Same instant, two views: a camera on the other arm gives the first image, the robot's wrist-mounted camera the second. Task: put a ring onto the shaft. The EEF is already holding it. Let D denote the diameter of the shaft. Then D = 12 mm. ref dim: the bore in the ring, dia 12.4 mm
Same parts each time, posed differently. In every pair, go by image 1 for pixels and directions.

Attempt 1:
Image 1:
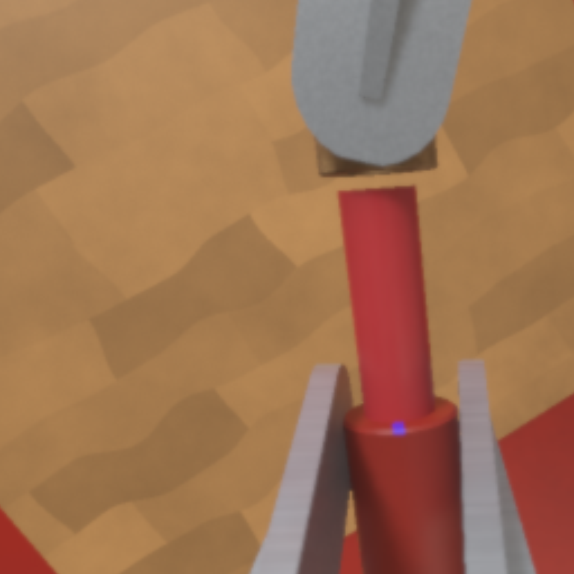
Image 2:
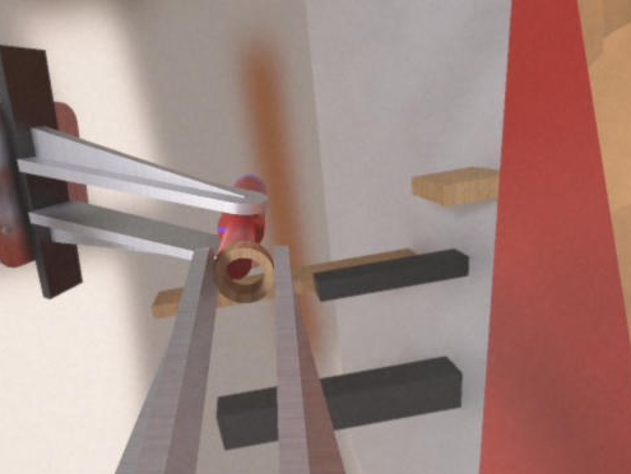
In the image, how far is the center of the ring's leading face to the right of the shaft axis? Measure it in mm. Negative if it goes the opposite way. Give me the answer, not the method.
0.6
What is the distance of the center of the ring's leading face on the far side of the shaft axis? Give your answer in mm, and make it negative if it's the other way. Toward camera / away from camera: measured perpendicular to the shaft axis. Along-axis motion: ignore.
3.9
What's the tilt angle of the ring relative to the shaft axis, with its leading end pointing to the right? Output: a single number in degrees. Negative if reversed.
0

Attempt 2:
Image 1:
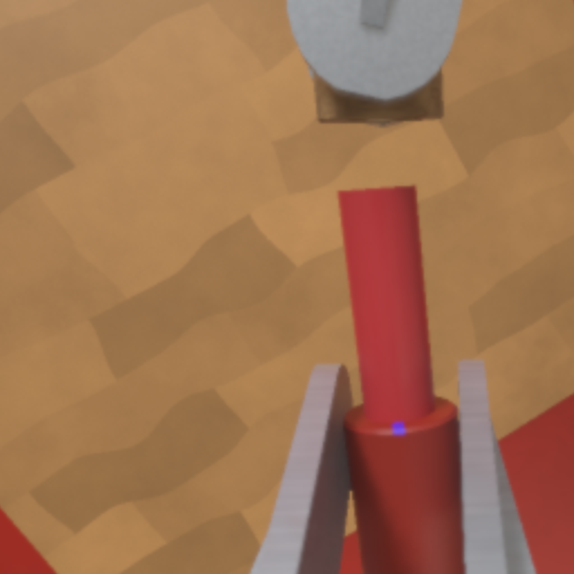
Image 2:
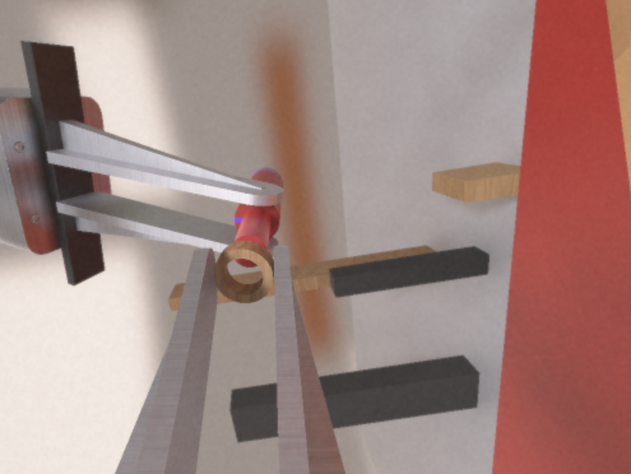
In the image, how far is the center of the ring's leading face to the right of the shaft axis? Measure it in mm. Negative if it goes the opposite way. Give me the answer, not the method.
1.7
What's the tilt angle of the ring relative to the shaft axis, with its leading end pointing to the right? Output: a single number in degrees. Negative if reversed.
-2

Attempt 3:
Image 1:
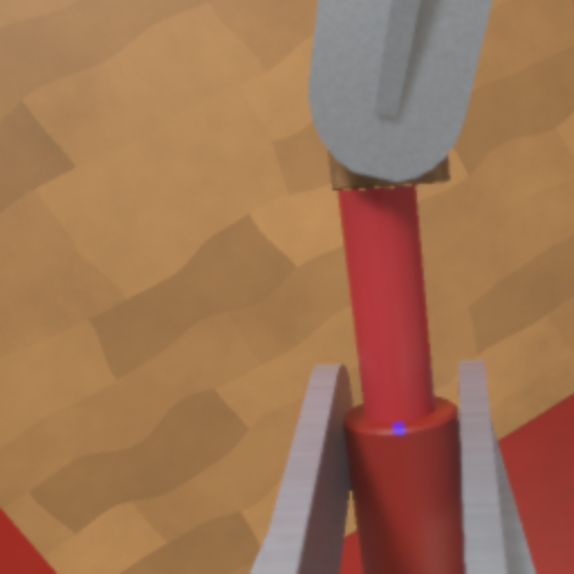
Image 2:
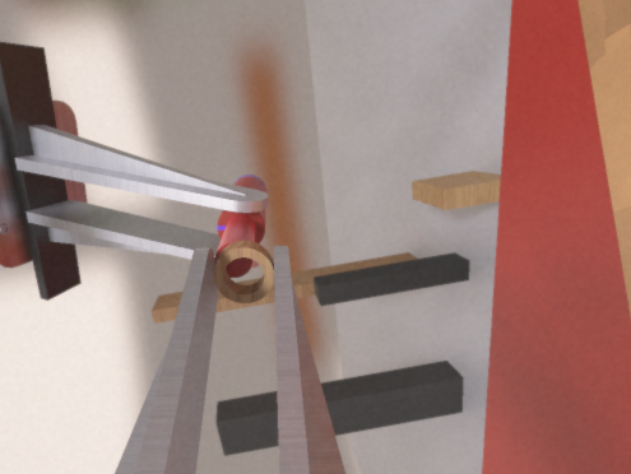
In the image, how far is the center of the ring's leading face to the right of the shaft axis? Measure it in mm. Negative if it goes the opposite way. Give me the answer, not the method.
2.3
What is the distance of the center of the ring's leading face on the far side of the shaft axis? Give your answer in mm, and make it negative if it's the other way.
3.7
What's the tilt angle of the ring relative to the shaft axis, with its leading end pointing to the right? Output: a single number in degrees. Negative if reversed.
0

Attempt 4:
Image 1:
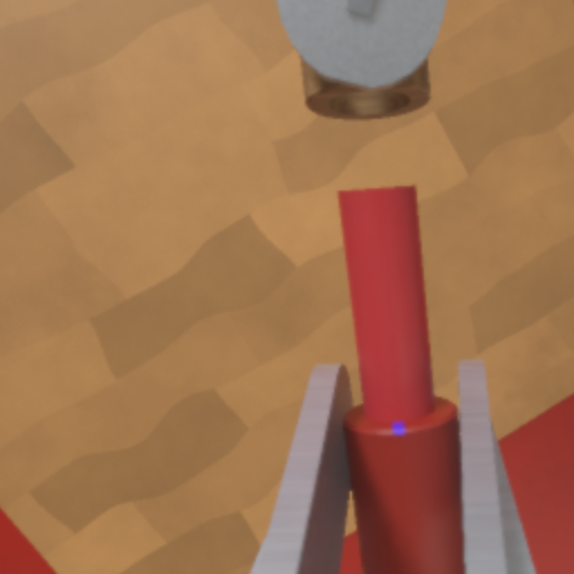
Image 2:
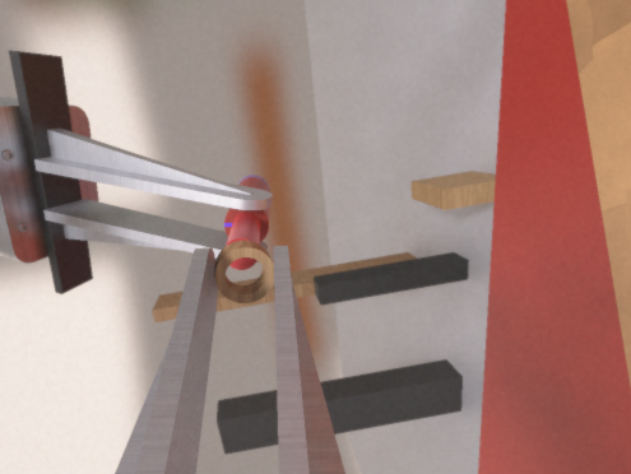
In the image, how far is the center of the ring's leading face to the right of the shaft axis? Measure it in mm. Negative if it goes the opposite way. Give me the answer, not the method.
0.2
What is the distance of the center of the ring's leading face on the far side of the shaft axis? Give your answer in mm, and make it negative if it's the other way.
1.6
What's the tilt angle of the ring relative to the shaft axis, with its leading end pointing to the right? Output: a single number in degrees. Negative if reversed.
0
